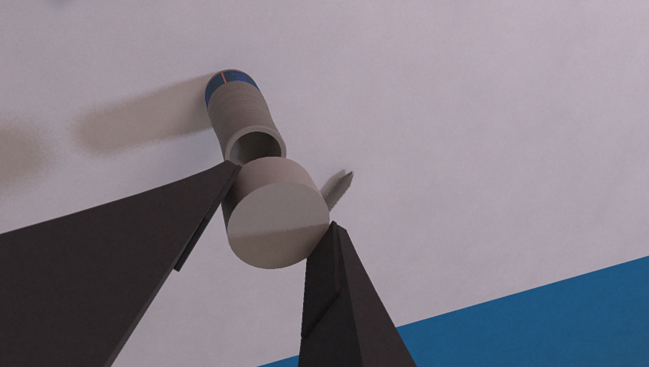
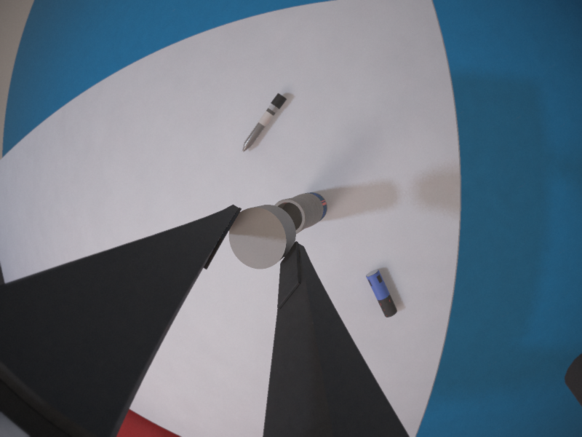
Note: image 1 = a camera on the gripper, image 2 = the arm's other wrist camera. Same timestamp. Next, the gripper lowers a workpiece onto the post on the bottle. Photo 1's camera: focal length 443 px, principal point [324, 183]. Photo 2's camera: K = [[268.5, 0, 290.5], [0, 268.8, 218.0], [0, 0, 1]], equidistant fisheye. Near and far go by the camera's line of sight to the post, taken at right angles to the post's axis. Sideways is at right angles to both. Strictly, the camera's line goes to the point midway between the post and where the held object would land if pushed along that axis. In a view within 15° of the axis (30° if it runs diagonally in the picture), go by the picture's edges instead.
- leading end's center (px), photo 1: [269, 198]
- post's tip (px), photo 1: [256, 155]
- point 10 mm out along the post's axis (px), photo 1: [260, 166]
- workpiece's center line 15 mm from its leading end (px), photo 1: [278, 222]
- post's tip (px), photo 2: [287, 217]
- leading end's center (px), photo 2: [268, 232]
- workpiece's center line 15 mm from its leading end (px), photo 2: [258, 237]
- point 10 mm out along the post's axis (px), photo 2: [282, 219]
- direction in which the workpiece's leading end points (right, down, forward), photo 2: [0.29, -0.13, 0.95]
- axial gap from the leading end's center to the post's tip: 41.3 mm
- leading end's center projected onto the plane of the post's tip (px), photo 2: [290, 222]
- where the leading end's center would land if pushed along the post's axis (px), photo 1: [250, 149]
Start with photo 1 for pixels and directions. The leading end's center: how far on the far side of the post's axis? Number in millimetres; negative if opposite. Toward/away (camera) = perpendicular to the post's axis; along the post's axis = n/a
-3.8
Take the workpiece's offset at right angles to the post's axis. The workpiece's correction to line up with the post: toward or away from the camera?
Away
